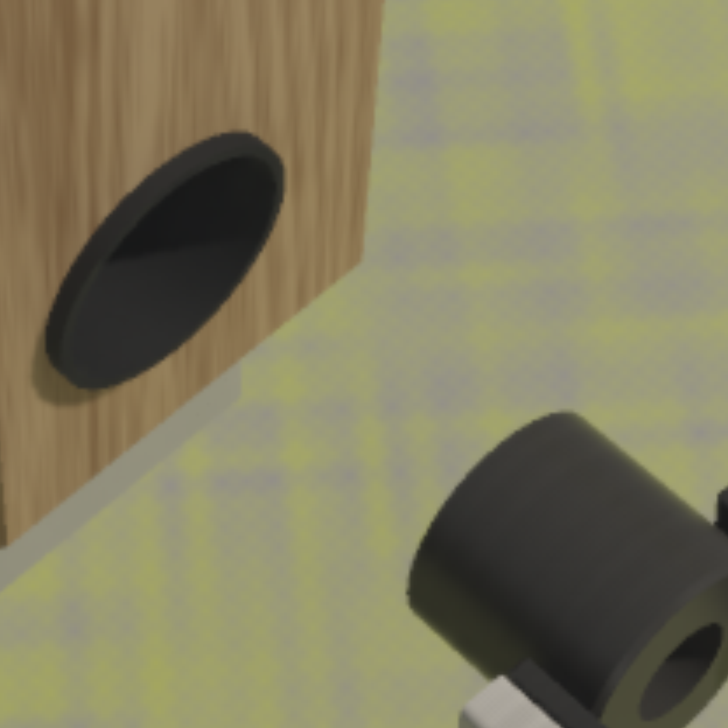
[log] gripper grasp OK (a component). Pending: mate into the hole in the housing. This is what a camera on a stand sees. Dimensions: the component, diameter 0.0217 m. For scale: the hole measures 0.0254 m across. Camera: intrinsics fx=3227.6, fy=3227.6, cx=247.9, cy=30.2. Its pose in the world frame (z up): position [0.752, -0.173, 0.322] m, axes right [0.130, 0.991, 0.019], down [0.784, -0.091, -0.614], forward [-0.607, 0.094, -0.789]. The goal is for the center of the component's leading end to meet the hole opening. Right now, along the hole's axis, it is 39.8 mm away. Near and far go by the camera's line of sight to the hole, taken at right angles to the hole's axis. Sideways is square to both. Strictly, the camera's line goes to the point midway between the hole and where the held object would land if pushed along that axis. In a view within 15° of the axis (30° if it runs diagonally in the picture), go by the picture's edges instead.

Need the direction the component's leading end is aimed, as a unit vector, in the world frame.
[-0.82, -0.56, -0.11]

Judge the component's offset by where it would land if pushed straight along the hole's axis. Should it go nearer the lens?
No

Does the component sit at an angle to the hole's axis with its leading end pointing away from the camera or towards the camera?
away

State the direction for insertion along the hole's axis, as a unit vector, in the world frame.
[-0.81, -0.59, 0.00]
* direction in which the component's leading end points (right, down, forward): [-0.66, -0.53, 0.53]
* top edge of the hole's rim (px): (268, 164)

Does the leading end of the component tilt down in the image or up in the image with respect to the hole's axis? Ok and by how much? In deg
down, 1°

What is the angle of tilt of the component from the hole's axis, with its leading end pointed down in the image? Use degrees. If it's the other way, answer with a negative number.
1
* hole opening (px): (175, 268)
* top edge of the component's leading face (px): (584, 418)
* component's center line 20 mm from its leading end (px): (676, 668)
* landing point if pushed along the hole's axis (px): (175, 228)

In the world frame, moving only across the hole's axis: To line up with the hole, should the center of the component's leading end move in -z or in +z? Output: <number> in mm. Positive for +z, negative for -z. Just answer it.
-6.4
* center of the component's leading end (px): (500, 516)
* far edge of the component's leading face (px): (537, 550)
